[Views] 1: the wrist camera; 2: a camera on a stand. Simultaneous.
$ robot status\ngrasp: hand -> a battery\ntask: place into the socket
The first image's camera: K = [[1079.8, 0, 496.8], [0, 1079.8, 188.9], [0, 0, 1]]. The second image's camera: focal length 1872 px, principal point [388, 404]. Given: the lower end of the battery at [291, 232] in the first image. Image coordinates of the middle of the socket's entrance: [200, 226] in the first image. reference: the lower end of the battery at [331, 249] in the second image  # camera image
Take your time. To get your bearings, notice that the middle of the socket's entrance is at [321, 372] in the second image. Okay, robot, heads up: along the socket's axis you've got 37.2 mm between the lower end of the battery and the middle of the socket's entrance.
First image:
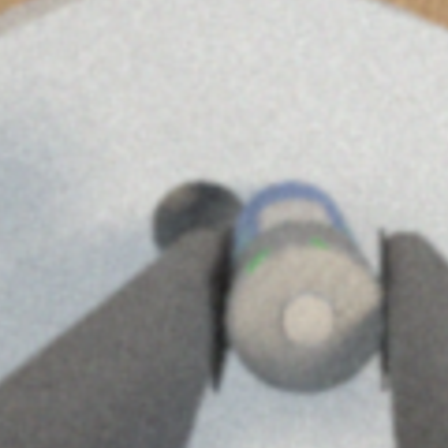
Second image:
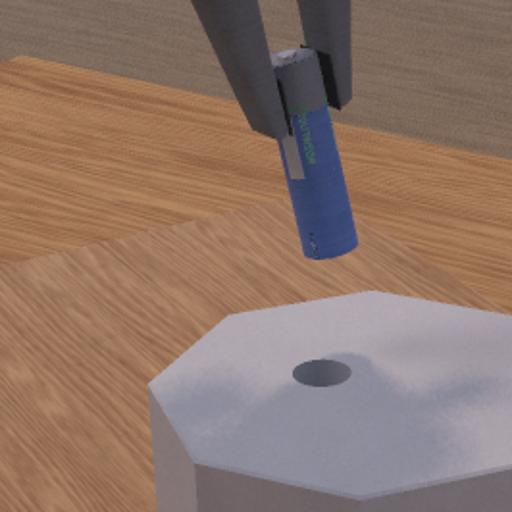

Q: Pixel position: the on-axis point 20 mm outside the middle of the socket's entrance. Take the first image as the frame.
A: [208, 258]
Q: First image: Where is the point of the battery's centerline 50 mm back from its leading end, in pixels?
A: [302, 291]
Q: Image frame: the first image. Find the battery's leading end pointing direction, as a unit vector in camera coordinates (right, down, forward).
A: [-0.21, -0.11, 0.97]
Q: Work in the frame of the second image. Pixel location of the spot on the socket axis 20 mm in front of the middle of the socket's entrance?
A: [320, 317]
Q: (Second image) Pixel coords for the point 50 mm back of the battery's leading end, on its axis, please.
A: [298, 102]
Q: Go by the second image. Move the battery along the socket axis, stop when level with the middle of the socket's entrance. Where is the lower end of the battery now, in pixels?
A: [333, 351]
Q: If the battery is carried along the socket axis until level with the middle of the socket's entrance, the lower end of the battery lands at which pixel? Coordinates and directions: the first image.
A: [264, 177]
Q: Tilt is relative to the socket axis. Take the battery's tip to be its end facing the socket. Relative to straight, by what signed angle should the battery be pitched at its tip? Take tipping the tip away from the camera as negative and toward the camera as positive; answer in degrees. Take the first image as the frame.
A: +11°
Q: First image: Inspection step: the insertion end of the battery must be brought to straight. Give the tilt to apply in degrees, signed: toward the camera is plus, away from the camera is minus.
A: 11°
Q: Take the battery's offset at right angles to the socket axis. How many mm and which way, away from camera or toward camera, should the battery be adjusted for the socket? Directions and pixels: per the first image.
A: 5.5 mm away from the camera.
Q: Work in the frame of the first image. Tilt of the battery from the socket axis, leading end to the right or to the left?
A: Right
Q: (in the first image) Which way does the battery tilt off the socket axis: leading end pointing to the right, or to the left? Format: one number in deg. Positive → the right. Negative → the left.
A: 4
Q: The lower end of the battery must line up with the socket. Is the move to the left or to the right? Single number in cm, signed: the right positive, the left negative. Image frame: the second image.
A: -0.40
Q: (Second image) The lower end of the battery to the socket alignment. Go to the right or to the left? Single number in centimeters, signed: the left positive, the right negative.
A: 0.40
